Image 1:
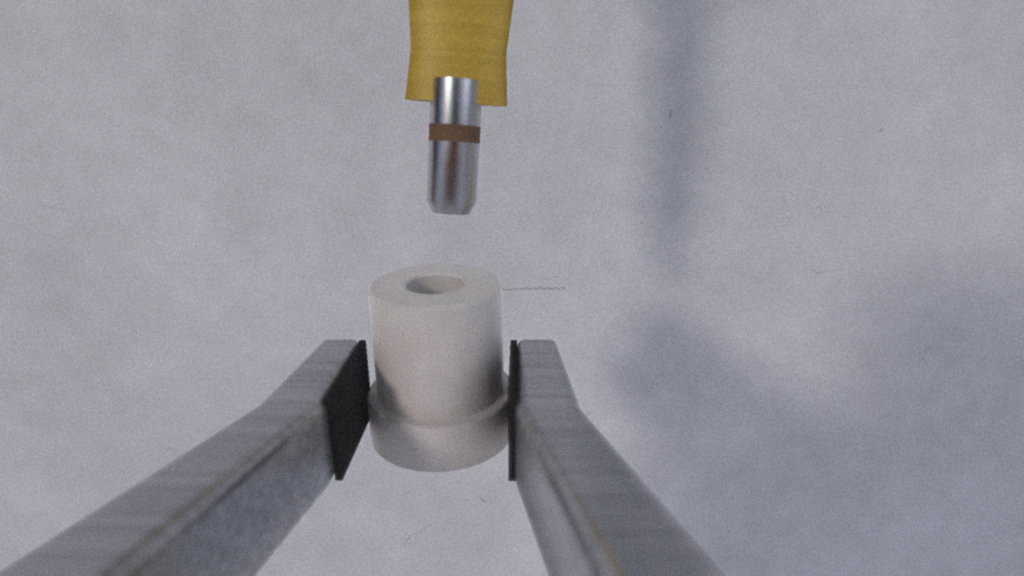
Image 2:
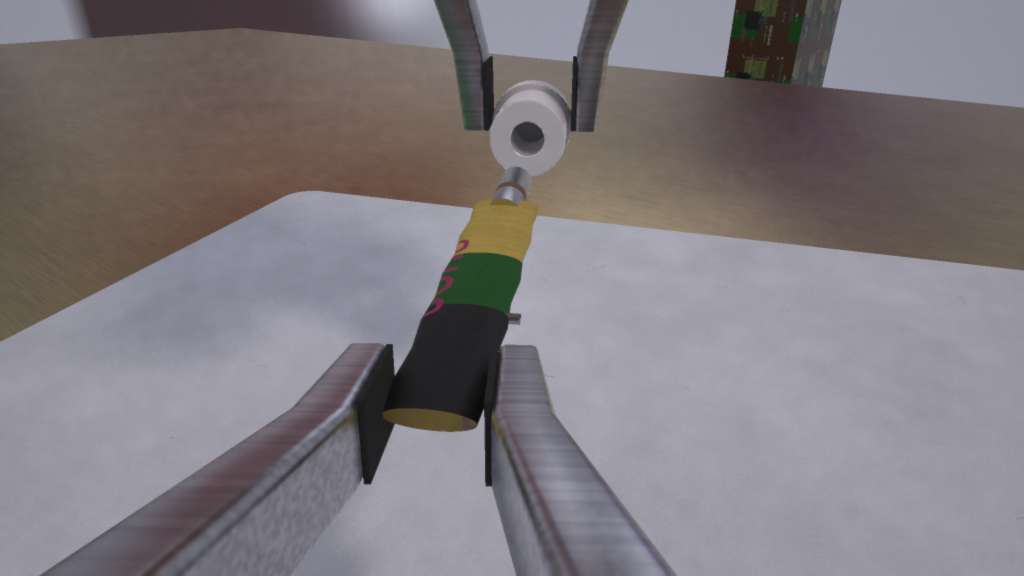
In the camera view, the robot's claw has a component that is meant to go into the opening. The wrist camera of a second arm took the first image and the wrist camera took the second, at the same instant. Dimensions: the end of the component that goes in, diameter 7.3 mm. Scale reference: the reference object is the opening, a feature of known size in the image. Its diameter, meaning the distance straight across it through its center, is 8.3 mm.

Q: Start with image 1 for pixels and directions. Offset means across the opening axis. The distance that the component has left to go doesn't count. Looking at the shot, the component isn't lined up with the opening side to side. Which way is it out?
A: Right

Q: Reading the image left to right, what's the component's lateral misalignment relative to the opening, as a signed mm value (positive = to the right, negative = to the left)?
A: +3 mm

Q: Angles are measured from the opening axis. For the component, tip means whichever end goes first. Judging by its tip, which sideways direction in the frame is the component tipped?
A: Left

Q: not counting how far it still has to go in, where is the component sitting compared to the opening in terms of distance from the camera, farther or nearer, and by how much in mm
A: farther, 7 mm

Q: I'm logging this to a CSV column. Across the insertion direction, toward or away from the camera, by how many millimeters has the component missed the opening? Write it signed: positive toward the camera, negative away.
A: -7

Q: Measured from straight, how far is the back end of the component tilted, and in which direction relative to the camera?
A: 8.0°, away from the camera
